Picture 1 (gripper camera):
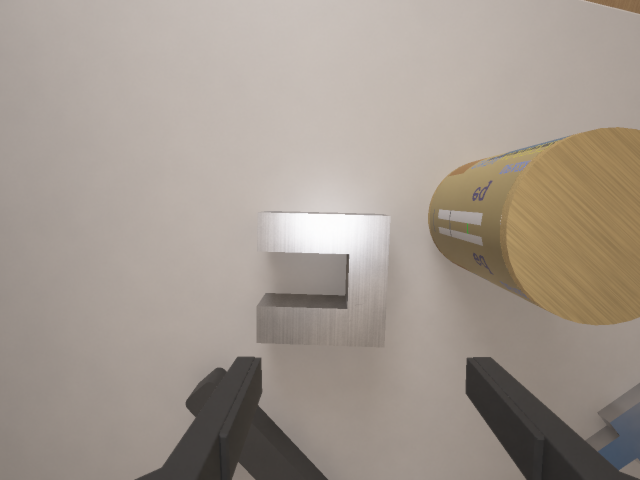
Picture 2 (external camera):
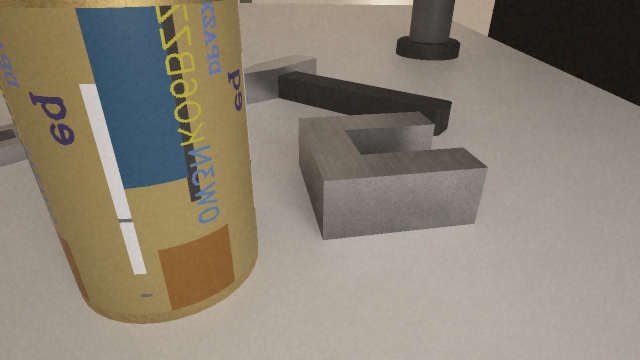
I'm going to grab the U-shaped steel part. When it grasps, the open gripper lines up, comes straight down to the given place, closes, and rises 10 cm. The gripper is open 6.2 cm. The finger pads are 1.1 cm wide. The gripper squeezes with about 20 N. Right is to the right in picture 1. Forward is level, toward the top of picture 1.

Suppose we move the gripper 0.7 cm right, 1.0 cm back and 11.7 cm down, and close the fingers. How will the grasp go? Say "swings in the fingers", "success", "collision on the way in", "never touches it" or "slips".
collision on the way in
